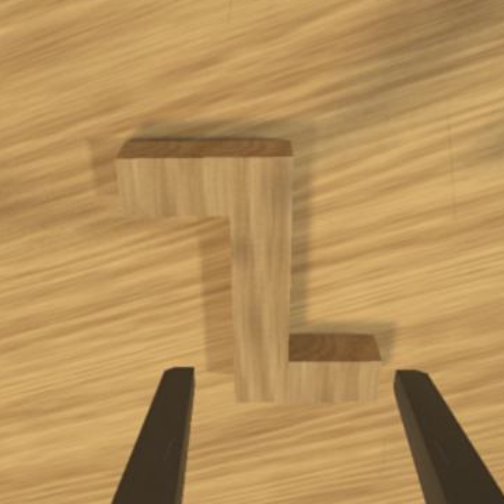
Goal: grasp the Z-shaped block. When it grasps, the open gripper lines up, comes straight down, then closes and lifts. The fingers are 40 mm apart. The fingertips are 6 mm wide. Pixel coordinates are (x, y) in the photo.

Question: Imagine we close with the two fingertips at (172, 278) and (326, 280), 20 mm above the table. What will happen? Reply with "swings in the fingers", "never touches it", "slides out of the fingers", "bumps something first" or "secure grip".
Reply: never touches it
